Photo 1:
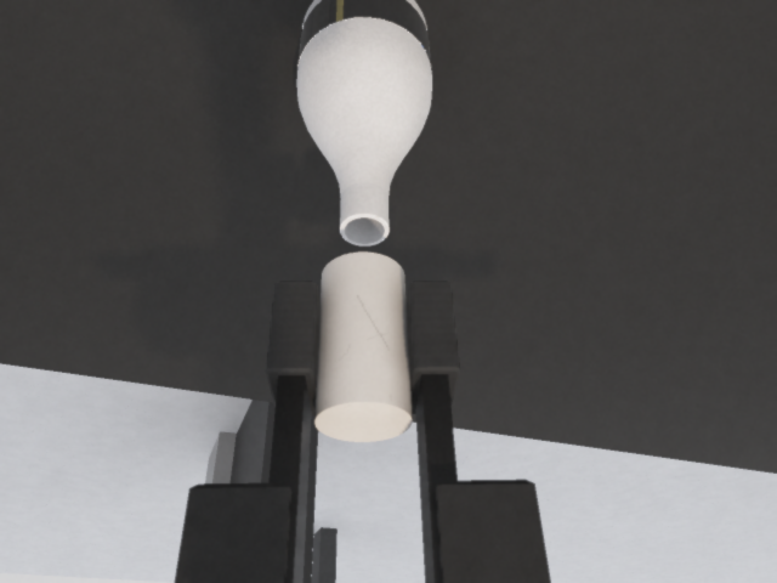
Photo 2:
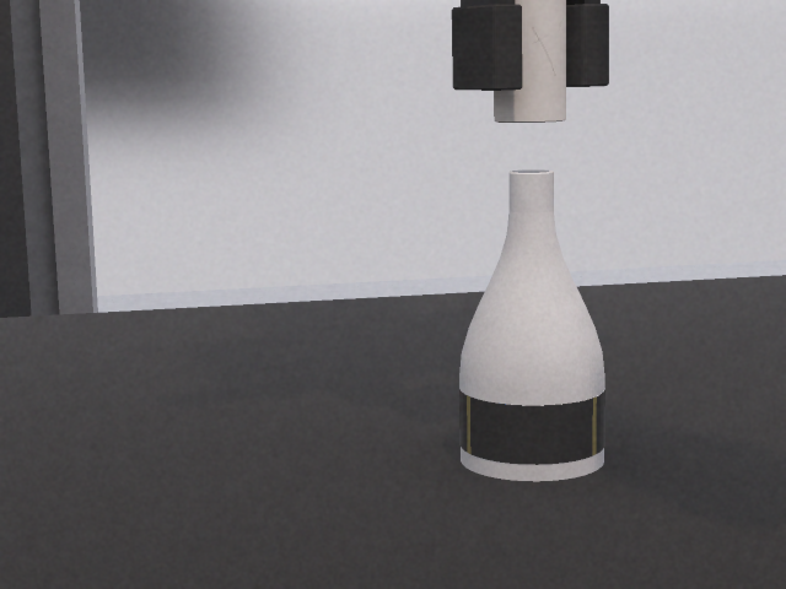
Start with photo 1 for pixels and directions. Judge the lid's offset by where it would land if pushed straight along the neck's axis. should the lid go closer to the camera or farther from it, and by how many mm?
closer to the camera, 1 mm
